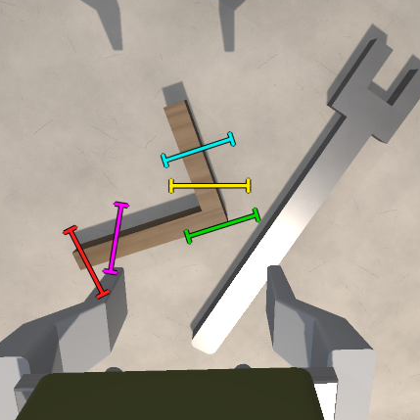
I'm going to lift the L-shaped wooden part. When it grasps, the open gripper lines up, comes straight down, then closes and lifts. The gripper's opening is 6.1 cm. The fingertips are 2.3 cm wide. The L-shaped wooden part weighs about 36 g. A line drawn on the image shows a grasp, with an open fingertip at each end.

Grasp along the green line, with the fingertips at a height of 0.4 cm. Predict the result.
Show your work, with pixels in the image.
Open fingertips: (187, 236) and (256, 214)
Way in: a finger hits the L-shaped wooden part at (180, 230).
Answer: A finger hits the L-shaped wooden part on the way in.
